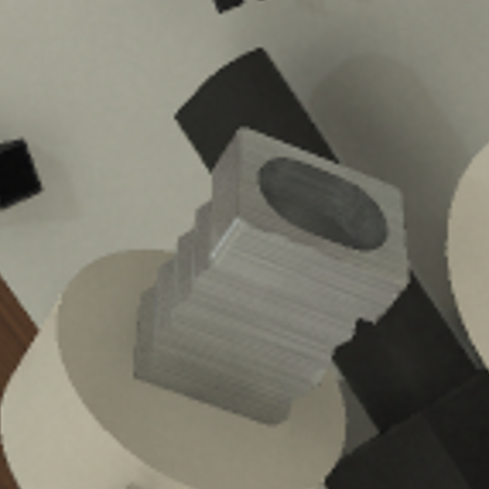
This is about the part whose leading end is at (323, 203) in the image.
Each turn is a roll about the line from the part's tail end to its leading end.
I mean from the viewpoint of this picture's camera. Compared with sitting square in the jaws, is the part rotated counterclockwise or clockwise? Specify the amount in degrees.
Counterclockwise, 21°
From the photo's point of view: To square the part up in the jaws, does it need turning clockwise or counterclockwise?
Clockwise
